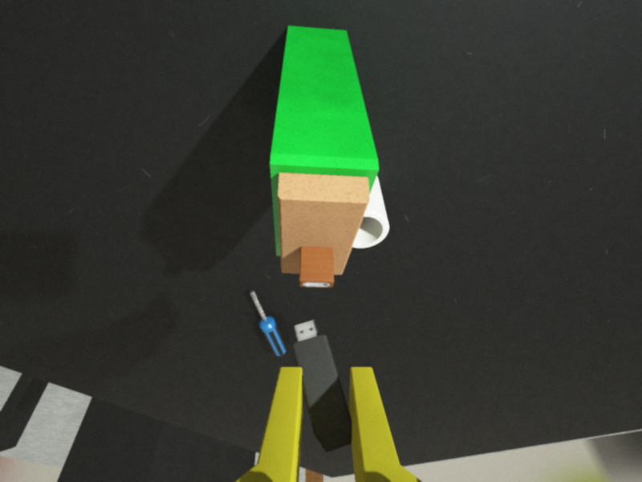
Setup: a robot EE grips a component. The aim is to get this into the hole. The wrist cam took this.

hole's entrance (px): [316, 284]
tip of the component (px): [304, 323]
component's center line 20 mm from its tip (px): [318, 376]
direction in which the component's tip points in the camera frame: [-0.28, -0.84, 0.46]
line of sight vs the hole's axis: 70°
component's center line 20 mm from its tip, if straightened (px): [303, 378]
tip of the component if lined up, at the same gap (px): [316, 314]
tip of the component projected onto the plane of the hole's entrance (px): [304, 295]
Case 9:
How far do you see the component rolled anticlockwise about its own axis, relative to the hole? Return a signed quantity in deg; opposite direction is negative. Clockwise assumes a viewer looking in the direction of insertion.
5
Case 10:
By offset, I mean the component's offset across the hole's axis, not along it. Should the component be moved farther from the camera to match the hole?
No
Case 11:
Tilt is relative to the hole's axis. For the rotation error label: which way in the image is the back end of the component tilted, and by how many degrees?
Right, 16°
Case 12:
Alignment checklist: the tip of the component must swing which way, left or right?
right
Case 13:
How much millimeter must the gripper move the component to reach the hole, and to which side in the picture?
4.3 mm to the right
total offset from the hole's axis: 13.1 mm
